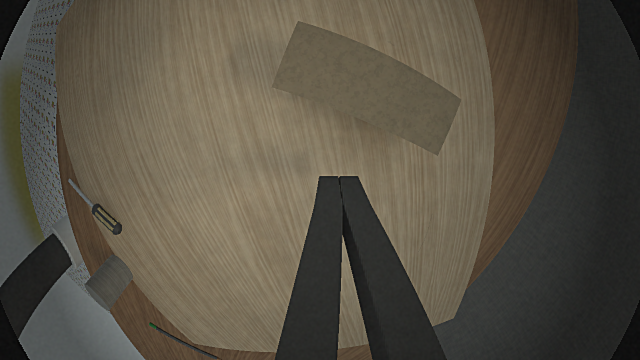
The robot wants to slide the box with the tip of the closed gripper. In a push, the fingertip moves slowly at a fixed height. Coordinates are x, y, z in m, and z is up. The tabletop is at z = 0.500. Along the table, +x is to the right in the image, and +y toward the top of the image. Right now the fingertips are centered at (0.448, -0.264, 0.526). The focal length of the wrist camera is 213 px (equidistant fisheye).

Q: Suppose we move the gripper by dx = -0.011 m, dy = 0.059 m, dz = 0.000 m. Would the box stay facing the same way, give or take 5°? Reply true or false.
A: false
